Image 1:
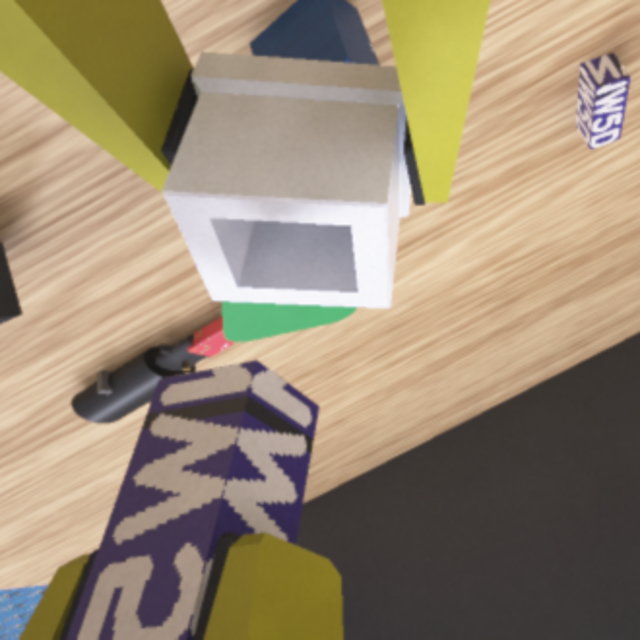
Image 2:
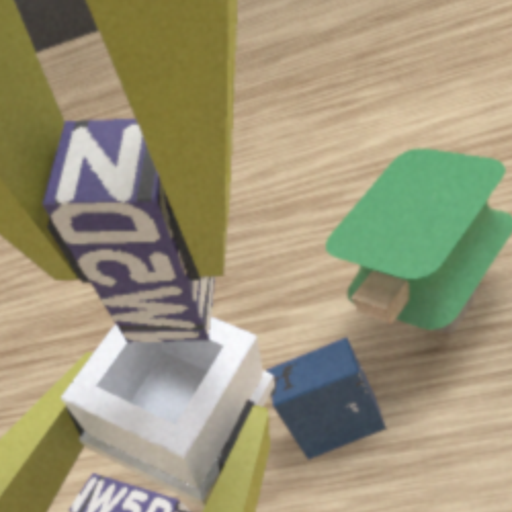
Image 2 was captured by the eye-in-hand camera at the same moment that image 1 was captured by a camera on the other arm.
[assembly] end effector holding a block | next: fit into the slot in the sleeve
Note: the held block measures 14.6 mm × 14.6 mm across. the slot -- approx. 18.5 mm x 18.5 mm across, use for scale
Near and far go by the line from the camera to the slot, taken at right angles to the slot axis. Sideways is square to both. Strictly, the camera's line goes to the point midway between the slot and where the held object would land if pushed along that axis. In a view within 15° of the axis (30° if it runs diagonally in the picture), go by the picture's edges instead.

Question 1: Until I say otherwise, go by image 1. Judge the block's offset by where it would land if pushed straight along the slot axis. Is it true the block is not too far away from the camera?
No

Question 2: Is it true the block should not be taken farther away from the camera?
Yes

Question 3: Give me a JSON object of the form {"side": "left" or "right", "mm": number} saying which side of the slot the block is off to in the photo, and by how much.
{"side": "left", "mm": 2.1}

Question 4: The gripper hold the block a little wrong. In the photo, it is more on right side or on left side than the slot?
Left side

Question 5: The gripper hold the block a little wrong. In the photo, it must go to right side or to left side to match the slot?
Right side

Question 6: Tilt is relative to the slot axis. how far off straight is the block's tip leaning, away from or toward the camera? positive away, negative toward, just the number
+3°

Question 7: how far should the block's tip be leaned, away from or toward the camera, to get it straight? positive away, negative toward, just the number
-3°

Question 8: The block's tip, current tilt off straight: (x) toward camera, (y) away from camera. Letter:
y

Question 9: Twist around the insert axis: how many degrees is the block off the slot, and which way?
26°, counterclockwise

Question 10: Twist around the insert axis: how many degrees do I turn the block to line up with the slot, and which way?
26°, clockwise

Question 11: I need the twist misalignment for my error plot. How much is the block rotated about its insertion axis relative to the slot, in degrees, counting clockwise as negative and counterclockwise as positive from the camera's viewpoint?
26°
